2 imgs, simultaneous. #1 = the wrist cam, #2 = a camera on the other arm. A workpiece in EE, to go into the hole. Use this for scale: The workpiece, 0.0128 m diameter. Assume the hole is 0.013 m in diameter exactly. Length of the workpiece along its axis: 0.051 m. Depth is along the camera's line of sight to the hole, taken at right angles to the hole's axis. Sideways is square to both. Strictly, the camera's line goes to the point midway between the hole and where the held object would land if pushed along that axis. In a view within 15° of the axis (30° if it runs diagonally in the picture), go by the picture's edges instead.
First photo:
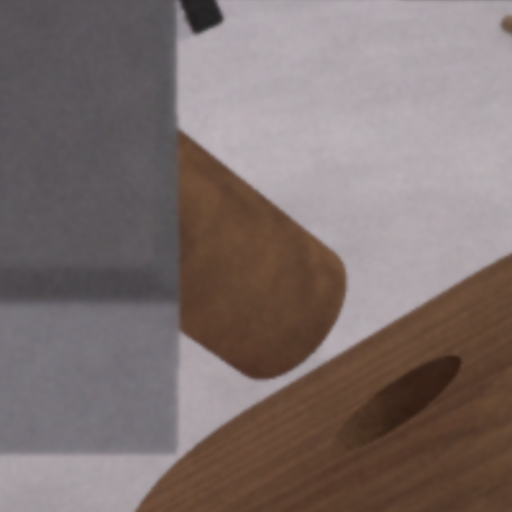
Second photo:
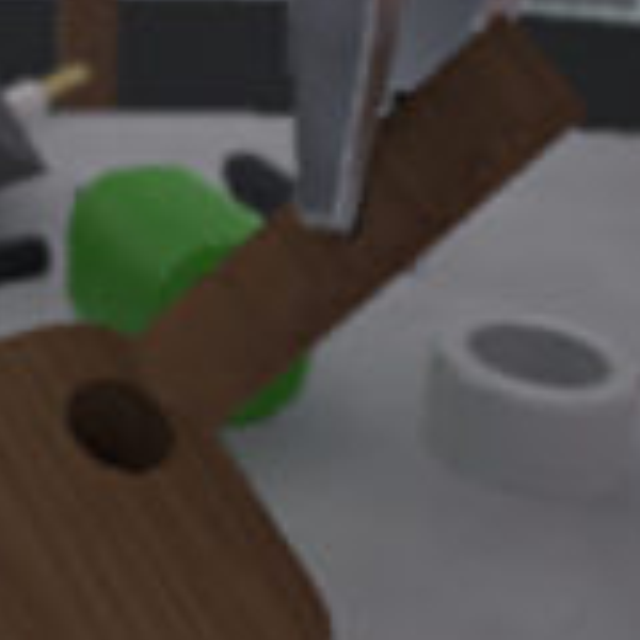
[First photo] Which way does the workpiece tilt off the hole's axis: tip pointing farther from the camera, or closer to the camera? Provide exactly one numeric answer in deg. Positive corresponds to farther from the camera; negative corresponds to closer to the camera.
28
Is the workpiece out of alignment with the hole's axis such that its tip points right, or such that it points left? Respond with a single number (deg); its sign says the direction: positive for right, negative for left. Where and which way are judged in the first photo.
13
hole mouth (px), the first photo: (396,402)
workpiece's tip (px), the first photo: (286,312)
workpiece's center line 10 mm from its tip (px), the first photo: (205,252)
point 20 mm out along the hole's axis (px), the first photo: (255,211)
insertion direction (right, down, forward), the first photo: [0.60, 0.79, 0.15]
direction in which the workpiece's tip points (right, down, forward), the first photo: [0.70, 0.46, 0.55]
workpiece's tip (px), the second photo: (175,382)
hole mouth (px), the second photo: (120,424)
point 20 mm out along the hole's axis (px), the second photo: (189,308)
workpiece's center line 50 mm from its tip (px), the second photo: (541,65)
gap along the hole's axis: 11.5 mm
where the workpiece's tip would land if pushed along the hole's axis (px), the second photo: (136,446)
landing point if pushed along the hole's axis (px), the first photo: (366,420)
